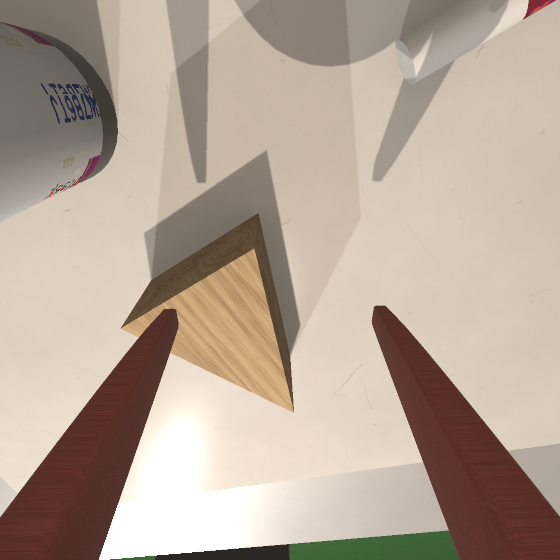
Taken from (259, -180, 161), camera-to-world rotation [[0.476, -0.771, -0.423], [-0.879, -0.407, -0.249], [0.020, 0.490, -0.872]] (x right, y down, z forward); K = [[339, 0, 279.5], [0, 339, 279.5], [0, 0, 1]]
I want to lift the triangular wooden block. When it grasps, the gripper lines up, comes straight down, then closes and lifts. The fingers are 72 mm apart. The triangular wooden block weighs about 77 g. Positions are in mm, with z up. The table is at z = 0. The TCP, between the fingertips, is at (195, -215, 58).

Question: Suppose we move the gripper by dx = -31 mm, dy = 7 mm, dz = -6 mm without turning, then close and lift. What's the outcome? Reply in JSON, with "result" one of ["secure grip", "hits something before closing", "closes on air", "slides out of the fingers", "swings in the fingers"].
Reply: {"result": "closes on air"}

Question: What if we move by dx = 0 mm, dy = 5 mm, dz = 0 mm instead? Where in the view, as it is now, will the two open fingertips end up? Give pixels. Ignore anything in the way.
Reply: (165, 312) and (362, 309)

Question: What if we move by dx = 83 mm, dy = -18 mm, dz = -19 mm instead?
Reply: (333, 121) and (551, 119)

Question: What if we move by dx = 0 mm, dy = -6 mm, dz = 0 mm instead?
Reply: (193, 322) and (386, 319)

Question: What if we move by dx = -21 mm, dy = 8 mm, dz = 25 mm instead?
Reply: (111, 398) and (334, 394)
